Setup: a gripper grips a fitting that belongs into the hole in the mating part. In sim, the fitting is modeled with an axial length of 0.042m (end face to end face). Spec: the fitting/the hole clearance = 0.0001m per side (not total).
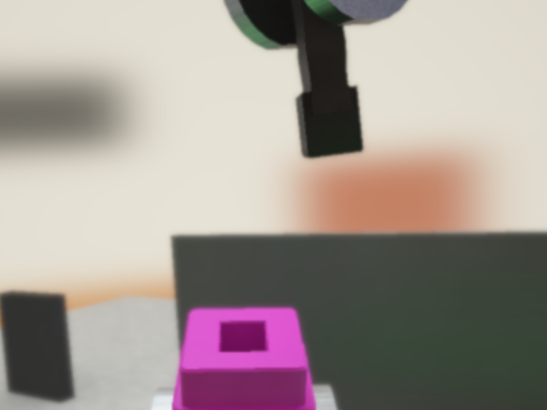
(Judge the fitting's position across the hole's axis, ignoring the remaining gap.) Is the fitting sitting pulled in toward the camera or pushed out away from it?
Pulled in toward the camera, 4.7 mm.
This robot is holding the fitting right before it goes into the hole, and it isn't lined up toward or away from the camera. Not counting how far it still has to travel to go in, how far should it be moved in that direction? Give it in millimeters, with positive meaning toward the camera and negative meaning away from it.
-4.7 mm
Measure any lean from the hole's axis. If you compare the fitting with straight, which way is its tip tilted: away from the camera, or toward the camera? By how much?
Toward the camera, 9.2 degrees
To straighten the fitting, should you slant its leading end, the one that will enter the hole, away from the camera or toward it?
away
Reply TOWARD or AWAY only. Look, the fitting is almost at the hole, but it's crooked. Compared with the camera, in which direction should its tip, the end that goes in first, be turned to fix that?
AWAY
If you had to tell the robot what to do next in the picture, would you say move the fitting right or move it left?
I'd say move it left.
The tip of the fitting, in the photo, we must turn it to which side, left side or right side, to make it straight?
left
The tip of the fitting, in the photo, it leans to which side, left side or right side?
right
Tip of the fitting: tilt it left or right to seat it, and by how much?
Left by 7.3°
